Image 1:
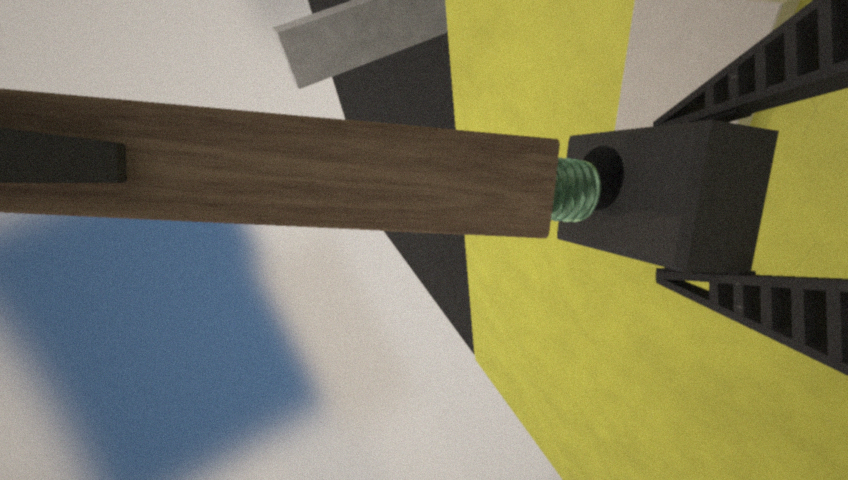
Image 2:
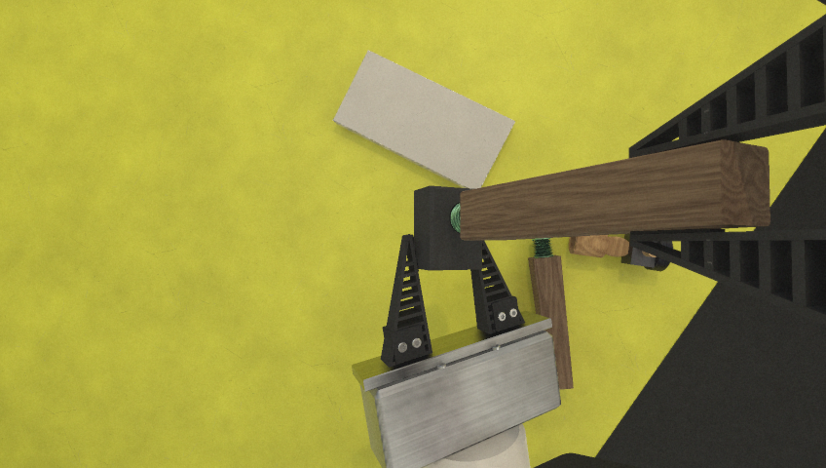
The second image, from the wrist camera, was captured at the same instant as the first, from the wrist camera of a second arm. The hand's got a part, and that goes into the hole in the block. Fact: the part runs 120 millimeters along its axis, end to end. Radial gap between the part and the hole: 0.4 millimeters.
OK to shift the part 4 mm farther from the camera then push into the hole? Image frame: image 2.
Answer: Yes. It's already straight, so go ahead.
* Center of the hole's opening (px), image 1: (598, 178)
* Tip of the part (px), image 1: (579, 191)
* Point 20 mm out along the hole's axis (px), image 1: (532, 172)
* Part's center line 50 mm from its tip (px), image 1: (389, 178)
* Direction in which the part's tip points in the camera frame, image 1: [0.94, 0.02, 0.33]
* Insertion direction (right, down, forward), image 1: [0.94, 0.02, 0.33]
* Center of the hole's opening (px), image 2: (463, 218)
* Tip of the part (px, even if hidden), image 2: (463, 218)
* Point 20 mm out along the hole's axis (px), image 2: (485, 215)
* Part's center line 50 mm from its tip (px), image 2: (530, 210)
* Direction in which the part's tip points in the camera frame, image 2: [-0.39, 0.02, 0.92]
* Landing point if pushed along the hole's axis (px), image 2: (457, 219)
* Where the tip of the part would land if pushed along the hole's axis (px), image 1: (598, 192)

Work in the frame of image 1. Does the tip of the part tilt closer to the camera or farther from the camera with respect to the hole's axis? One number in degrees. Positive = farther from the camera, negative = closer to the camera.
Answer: 0
